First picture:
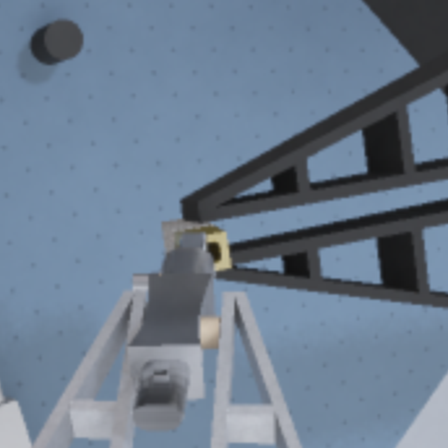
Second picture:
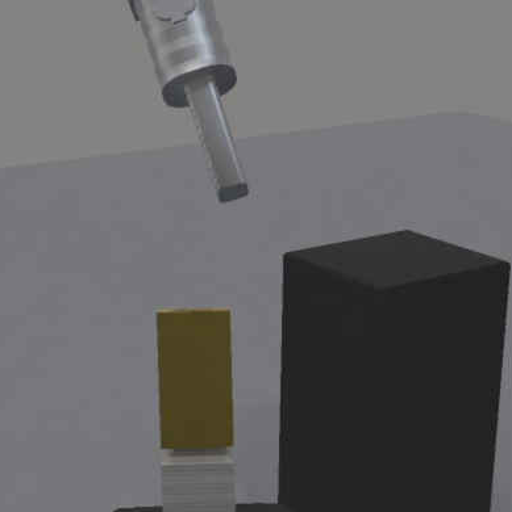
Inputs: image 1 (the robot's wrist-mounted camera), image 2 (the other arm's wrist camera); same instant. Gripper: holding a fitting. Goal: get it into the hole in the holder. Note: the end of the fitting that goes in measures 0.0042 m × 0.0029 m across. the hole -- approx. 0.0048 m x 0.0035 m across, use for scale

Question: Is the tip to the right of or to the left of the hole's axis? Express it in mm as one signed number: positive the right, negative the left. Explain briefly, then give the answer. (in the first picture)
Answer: Tip at [194, 240], hole at [207, 253]
Gap along the axis ≈ 10.5 mm
Pushed straight in, it lands at [185, 233]
Its miss has a component of 21.6 px to the left
Scale that way ≈ 5.77 px/mm
Offset = 21.6 / 5.77 = 3.7 mm
Answer: -3.7
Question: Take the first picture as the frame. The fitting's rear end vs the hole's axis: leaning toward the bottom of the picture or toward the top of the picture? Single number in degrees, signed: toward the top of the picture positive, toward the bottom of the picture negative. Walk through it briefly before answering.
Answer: Tip at [194, 240]
50 mm back along its center line: [161, 399]
If it were straight, that would be at [257, 286]
The difference has a component of 115.5 px toward the bottom of the picture
At about 8.0 px/mm, that's 115.5 / 8.0 = 14.4 mm
Its rear end leans asin(14.4 / 50) = 17° that way, so its tip points toward the top of the picture
Answer: -17
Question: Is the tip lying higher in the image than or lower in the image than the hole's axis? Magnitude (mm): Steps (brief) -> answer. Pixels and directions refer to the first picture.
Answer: Tip at [194, 240], hole at [207, 253]
Gap along the axis ≈ 10.5 mm
Pushed straight in, it lands at [185, 233]
Its miss has a component of 20.2 px toward the top of the picture
Scale that way ≈ 5.8 px/mm
Offset = 20.2 / 5.8 = 3.5 mm
Answer: higher, 3.5 mm
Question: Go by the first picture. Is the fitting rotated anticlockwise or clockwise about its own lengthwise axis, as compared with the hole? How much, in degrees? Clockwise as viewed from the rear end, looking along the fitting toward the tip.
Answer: clockwise, 4 deg
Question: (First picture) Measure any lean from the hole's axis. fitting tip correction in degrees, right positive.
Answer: -13
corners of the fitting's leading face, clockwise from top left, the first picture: [181, 232], [206, 231], [208, 248], [182, 249]
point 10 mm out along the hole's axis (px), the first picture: [216, 260]
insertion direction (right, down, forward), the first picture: [-0.21, -0.10, 0.97]
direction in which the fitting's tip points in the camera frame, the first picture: [0.03, -0.38, 0.92]
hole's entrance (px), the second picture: [193, 309]
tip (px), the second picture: [233, 193]
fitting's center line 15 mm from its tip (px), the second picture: [187, 47]
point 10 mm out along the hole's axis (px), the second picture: [190, 197]
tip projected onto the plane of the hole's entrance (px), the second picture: [236, 307]
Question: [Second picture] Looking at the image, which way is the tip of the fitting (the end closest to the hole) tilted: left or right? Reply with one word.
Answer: right
